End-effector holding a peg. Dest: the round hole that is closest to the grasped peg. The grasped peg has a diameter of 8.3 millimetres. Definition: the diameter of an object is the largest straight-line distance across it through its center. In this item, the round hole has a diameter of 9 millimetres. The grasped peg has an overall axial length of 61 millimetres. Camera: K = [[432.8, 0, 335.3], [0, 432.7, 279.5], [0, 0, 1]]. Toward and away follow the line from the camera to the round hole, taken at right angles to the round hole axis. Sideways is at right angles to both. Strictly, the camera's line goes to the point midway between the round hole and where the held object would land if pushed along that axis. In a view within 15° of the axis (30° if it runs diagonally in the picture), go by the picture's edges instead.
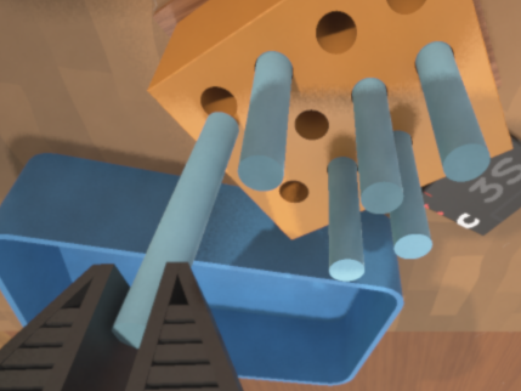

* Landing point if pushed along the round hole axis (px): [223, 121]
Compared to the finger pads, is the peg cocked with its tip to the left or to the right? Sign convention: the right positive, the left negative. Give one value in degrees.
5
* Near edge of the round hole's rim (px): [222, 87]
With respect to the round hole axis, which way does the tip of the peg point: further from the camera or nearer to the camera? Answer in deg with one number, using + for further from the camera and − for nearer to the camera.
0
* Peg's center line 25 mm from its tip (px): [196, 192]
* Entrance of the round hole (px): [219, 103]
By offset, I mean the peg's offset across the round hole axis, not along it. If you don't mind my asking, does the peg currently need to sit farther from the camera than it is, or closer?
closer
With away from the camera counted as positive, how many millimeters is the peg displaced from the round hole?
4.4 mm
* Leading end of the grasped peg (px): [222, 127]
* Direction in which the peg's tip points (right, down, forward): [0.06, -0.78, 0.62]
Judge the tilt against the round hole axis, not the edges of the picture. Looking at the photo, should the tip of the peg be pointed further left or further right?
It should be pointed further left.
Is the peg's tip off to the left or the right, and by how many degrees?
The right, 5°
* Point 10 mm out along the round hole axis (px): [213, 127]
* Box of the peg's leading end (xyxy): [205, 112, 239, 141]
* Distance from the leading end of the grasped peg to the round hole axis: 4.9 mm
